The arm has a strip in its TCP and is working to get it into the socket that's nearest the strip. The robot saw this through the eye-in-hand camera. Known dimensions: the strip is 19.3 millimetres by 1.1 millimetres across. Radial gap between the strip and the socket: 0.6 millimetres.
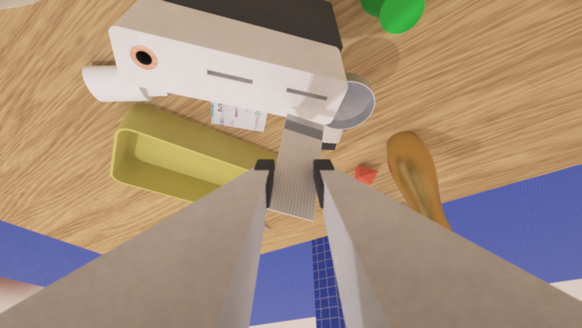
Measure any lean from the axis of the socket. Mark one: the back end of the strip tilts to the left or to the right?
left
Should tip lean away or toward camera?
away
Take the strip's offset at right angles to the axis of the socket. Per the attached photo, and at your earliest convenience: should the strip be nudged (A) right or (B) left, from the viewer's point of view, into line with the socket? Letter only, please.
A
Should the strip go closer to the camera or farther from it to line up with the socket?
Closer
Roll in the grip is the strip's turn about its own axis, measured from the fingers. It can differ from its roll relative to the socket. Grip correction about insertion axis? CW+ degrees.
-17°
